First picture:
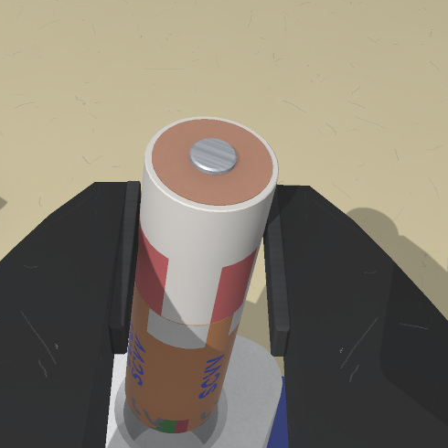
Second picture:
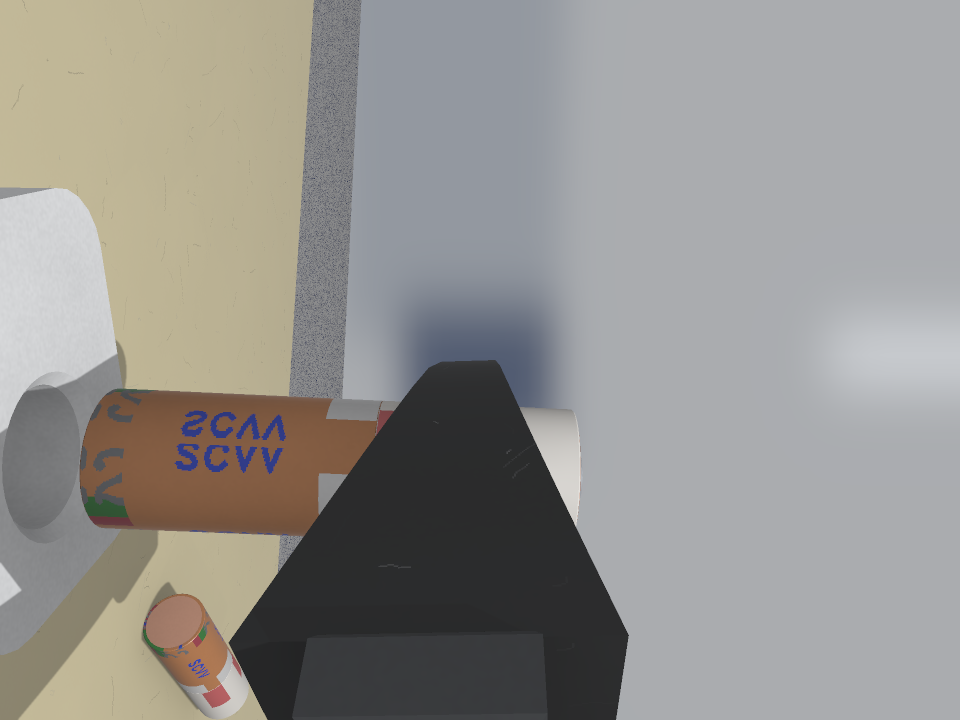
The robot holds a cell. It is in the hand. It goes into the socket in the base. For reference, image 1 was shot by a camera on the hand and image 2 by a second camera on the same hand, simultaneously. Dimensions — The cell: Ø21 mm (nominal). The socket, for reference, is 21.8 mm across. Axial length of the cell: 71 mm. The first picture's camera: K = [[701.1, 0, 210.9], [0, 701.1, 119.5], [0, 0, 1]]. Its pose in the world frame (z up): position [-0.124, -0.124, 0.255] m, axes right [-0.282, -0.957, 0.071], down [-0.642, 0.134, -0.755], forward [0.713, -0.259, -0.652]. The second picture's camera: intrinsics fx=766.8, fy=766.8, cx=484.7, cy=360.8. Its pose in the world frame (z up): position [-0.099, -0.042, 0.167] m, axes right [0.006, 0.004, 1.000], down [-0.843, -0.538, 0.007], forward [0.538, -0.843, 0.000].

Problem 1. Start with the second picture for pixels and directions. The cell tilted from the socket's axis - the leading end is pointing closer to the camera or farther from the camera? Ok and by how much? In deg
2° closer
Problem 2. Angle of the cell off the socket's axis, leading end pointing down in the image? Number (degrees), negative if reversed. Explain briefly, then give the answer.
Leading end at (111, 457)
50 mm back along its center line: (441, 471)
If it were straight, that would be at (441, 459)
The difference has a component of 12.0 px down in the image
At about 6.61 px/mm, that's 12.0 / 6.61 = 1.8 mm
Its tail end leans asin(1.8 / 50) = 2° that way, so its leading end points up in the image
So: -2
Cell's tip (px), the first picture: (172, 386)
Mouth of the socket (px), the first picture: (171, 405)
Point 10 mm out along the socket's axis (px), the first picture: (172, 383)
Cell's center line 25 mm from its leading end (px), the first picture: (183, 322)
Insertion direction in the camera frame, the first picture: [-0.07, 0.76, 0.65]
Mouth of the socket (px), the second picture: (55, 456)
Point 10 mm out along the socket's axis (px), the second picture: (121, 456)
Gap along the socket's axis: 8.6 mm
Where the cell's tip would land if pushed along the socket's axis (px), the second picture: (55, 457)
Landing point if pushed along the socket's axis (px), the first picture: (171, 406)
